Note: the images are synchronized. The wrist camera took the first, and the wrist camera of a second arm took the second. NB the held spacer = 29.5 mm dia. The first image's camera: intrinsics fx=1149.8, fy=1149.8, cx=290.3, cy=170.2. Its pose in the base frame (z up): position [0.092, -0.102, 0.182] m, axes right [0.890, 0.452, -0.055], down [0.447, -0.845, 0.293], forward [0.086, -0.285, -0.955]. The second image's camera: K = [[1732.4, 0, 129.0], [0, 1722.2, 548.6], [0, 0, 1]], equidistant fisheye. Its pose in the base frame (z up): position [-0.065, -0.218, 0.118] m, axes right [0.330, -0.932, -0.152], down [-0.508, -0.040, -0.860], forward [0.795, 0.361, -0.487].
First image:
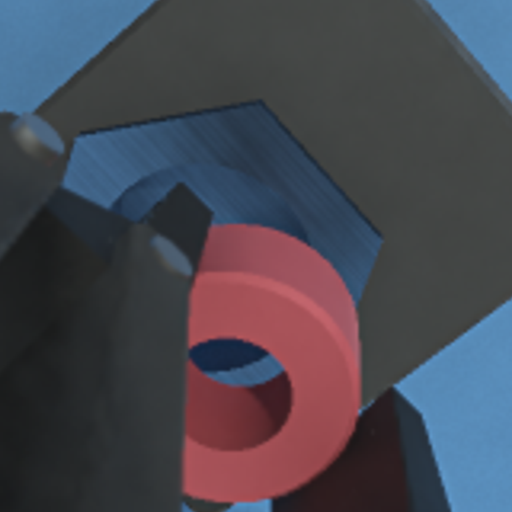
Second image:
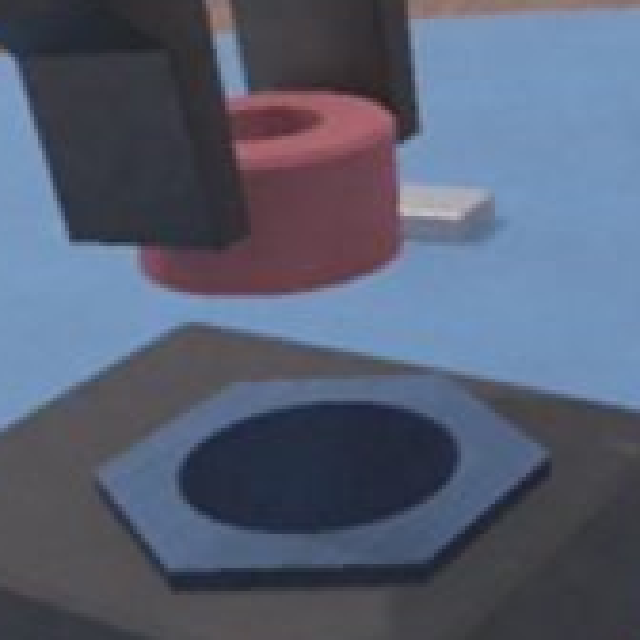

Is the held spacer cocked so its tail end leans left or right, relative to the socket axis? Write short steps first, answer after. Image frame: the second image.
Leading end at (270, 250)
10 mm back along its center line: (262, 165)
If it were straight, that would be at (259, 166)
The difference has a component of 2.9 px right
At about 9.19 px/mm, that's 2.9 / 9.19 = 0.3 mm
Its tail end leans asin(0.3 / 10) = 2° that way, so its leading end points left
Answer: Right
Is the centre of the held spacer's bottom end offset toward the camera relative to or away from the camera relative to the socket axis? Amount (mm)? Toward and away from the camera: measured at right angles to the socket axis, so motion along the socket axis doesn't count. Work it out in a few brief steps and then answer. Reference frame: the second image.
The second image: leading end at (270, 250), socket at (317, 462)
The first image: leading end at (239, 334), socket at (202, 271)
Let g be the gap along the axis, d the offset away from the second image's camera, and s the offset to the right in the second image
s ≈ -2.4 mm
In the second image it looks 24.1 mm out along the axis: 0.89 g + 0.46 d = 24.1
In the first image it looks 6.9 mm across the axis (right is positive): 0.99 d + 0.16 s = 6.9
Solving: g = 23.3 mm, d = 7.4 mm
Answer: Away, 7.4 mm
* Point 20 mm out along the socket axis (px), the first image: (182, 330)
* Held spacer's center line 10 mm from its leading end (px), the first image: (232, 374)
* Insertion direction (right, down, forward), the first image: [0.06, -0.29, 0.95]
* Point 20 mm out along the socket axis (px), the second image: (298, 299)
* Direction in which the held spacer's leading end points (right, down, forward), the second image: [0.12, 0.87, 0.47]
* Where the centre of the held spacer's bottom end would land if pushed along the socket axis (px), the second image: (293, 436)
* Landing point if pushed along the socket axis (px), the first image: (255, 264)
